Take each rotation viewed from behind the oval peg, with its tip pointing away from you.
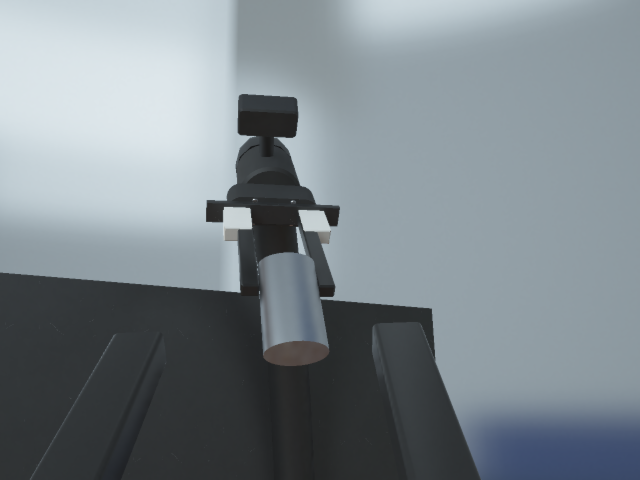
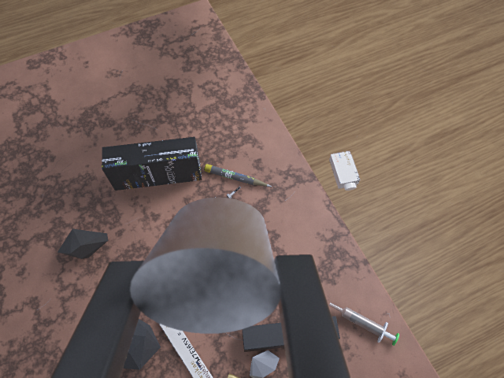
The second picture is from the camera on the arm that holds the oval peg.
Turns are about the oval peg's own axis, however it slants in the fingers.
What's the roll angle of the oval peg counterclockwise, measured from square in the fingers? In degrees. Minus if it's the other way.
-4
